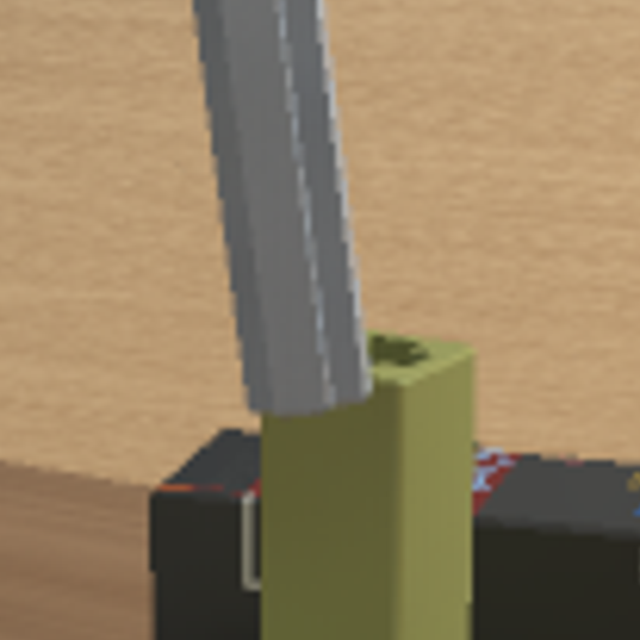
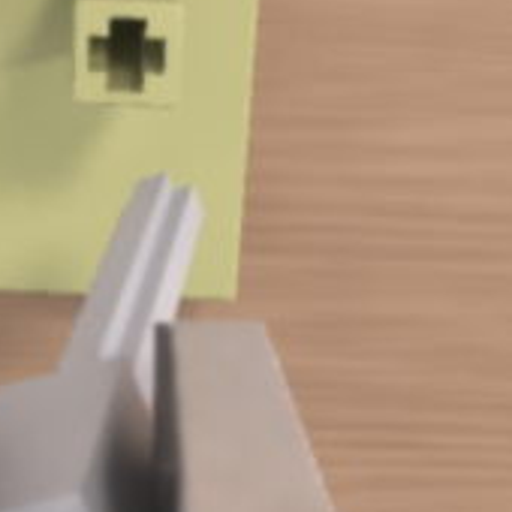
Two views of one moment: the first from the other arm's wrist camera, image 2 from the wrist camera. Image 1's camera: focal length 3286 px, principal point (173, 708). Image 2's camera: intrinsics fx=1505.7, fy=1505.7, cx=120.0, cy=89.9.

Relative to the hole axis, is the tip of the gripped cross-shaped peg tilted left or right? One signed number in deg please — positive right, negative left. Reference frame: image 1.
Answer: 8
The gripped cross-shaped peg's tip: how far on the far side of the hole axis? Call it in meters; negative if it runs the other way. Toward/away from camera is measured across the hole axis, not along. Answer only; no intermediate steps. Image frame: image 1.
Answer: -0.0188
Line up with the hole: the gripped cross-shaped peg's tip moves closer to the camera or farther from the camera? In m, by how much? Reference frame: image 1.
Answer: 0.0188 m farther
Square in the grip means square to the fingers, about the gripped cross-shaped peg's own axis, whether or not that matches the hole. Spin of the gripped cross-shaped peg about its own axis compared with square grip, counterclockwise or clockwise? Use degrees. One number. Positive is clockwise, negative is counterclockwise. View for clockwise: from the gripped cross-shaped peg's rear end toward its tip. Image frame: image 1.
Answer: -20
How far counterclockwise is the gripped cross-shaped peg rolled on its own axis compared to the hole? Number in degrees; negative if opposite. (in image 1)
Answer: 23
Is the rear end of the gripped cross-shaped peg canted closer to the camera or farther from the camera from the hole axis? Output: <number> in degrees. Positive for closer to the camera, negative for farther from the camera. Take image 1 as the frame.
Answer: -5
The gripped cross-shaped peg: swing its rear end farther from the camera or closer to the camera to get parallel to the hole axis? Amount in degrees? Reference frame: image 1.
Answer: 5° closer
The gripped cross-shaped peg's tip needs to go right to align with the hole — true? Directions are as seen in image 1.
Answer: Yes
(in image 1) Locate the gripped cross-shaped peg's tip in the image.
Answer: (310, 404)
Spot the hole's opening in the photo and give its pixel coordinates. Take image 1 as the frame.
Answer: (369, 352)
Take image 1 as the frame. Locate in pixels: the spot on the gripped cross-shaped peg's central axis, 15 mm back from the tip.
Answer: (283, 197)
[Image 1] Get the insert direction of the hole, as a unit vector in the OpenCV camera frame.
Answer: [0.01, 0.93, 0.36]
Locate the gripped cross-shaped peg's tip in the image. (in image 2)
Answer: (165, 207)
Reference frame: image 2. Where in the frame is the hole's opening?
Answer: (126, 55)
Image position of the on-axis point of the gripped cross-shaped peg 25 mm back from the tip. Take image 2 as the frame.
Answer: (134, 291)
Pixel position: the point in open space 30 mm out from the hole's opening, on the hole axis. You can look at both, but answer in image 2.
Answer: (127, 137)
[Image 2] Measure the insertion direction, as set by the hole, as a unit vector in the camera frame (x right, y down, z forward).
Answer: [0.00, -0.29, 0.96]
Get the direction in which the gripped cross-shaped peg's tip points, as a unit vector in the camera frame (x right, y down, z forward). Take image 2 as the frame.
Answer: [0.15, -0.28, 0.95]
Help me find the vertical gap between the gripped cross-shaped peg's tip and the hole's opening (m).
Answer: 0.0011
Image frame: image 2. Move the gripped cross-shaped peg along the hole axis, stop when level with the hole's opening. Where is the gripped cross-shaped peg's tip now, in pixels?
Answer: (164, 203)
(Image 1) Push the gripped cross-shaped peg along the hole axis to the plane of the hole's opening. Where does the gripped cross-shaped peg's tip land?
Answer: (310, 420)
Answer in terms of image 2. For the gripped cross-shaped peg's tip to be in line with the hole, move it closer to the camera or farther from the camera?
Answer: Closer
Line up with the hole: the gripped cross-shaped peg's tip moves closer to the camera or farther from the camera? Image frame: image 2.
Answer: Closer
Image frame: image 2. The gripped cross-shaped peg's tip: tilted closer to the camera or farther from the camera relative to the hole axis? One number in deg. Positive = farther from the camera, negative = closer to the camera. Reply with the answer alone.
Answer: 1
